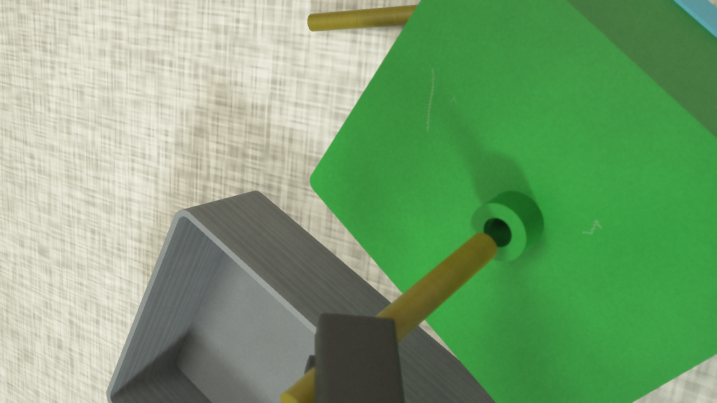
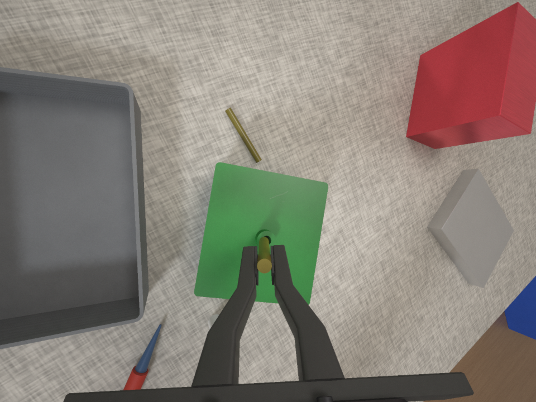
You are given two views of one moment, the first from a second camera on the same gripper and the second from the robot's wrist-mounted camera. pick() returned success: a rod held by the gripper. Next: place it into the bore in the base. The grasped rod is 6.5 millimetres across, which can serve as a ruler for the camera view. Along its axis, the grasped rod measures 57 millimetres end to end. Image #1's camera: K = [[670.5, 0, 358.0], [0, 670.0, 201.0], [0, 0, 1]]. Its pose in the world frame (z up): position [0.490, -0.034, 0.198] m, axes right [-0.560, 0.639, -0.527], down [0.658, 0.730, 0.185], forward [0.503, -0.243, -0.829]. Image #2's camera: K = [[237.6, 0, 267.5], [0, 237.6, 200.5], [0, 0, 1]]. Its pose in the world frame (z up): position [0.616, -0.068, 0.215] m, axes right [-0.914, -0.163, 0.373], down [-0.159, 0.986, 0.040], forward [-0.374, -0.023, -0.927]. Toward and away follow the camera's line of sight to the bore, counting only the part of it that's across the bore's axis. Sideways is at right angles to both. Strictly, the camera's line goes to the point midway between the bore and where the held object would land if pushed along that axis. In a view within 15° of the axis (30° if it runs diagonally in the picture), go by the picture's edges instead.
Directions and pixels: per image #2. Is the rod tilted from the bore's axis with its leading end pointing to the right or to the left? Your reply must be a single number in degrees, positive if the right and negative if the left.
+9
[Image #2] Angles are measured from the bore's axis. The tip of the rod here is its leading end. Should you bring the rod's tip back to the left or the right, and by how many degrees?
The left, 9°
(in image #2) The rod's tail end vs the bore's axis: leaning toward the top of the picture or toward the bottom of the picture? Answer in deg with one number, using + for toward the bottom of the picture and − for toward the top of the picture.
+1
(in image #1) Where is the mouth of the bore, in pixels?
[497, 232]
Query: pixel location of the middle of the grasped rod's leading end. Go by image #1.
[484, 245]
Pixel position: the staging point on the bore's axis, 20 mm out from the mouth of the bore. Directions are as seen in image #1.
[448, 267]
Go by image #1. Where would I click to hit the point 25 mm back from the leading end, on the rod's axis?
[412, 307]
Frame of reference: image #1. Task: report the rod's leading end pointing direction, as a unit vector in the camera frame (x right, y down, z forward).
[0.67, -0.43, 0.61]
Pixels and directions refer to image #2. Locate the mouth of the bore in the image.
[266, 240]
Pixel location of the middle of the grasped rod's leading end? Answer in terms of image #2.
[263, 241]
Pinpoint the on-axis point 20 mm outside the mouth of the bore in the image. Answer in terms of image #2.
[272, 246]
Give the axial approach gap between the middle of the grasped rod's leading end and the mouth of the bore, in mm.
3.6
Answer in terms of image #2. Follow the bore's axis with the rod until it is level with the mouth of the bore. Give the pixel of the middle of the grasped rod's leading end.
[263, 240]
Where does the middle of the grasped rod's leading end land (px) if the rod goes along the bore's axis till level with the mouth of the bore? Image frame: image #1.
[492, 240]
